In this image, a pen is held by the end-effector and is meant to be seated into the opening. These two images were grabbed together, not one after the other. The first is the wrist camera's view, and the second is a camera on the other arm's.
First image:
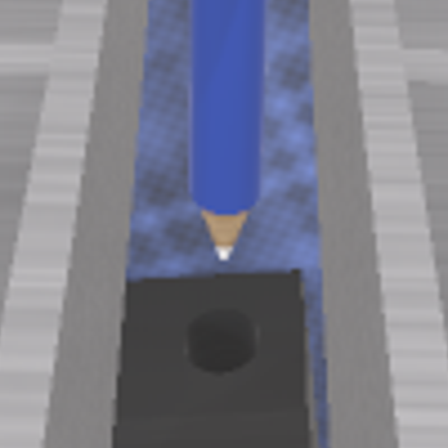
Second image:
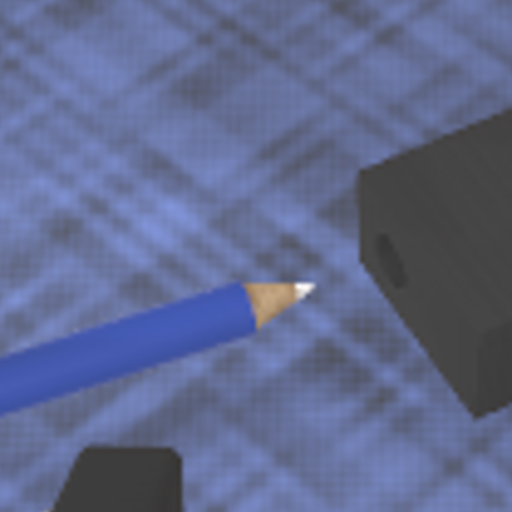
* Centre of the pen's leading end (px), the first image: (224, 257)
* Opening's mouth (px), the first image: (221, 340)
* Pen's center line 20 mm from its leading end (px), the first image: (226, 113)
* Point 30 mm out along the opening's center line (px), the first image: (196, 128)
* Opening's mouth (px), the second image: (390, 261)
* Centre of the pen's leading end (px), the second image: (312, 286)
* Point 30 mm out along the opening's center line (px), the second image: (203, 341)
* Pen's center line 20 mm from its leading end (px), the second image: (179, 329)
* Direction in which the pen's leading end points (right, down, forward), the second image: [0.92, -0.32, 0.23]
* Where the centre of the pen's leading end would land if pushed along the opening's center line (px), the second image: (385, 255)
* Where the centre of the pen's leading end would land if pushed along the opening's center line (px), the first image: (233, 338)
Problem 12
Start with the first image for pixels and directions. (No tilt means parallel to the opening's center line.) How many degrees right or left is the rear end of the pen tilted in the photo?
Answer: 5.9° right.
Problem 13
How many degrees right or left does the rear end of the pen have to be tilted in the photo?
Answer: 5.9° left.
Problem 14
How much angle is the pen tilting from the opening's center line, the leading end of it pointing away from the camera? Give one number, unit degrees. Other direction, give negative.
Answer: 1.3
